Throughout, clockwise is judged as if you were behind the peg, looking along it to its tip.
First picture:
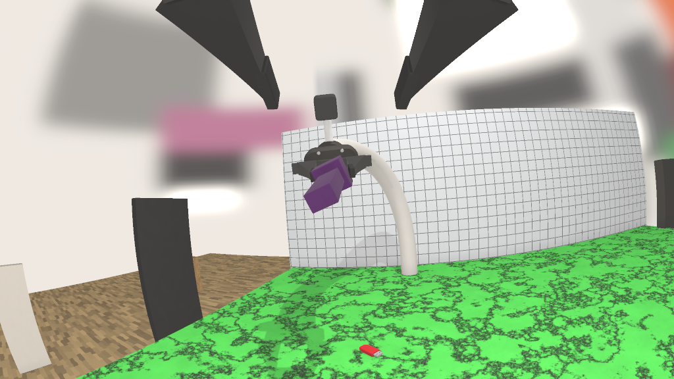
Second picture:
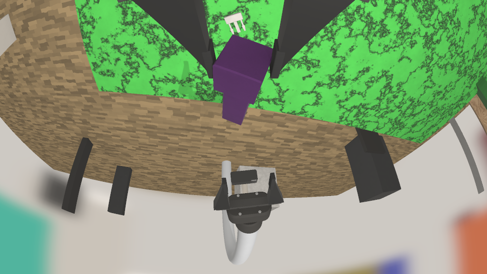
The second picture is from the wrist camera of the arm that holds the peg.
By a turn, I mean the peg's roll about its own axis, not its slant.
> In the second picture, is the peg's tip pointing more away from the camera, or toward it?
Away
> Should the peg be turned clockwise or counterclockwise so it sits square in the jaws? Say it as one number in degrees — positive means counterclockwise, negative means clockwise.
21
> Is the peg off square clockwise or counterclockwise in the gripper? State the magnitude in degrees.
Clockwise, 21 deg
